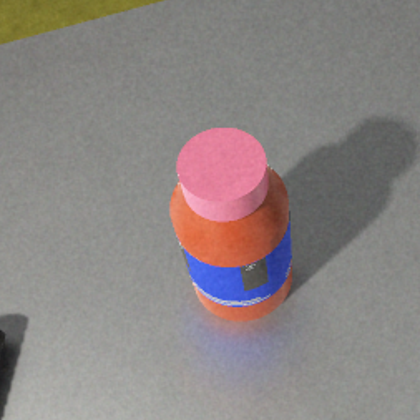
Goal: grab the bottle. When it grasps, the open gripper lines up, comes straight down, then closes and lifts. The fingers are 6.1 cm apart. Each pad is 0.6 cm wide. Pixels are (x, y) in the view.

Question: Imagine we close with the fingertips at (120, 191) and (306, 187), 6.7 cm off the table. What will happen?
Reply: It's held firmly, and lifts cleanly.
